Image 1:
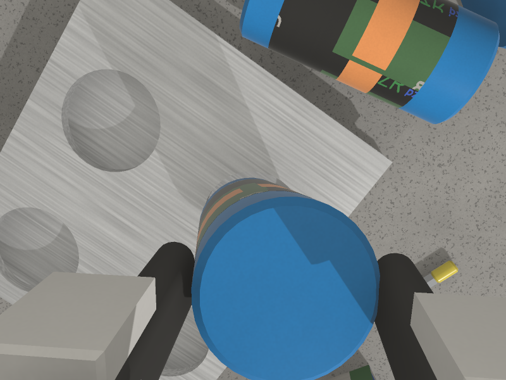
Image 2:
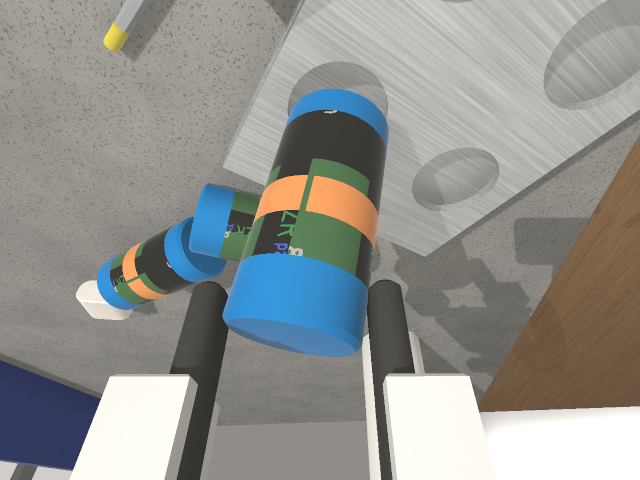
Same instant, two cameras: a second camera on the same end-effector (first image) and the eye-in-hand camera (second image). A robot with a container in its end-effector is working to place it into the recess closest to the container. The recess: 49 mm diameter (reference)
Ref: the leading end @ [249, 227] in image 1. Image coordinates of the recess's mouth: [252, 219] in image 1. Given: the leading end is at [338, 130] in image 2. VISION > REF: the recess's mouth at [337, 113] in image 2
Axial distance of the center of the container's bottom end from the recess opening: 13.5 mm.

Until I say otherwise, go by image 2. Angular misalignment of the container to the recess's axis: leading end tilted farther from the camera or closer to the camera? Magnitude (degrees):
Closer, 9.6°
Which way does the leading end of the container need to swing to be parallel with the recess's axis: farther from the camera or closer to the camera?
Farther
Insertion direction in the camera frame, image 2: [0.01, -0.77, 0.63]
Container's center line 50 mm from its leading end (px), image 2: [317, 219]
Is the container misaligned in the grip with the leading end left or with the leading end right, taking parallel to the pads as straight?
Right
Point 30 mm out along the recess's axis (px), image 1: [246, 241]
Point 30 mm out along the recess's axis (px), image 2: [339, 150]
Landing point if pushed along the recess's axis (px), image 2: [337, 114]
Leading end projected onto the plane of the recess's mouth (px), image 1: [252, 218]
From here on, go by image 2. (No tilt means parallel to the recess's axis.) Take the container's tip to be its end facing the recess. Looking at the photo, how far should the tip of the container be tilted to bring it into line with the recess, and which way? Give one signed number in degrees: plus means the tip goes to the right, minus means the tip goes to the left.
-11.1°
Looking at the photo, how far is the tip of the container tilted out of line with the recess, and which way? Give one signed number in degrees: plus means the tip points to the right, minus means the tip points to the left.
11.1°
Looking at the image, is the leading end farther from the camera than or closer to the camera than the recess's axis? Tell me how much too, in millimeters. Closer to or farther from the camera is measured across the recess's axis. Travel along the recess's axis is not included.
Farther, 0.6 mm
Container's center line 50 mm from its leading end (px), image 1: [263, 251]
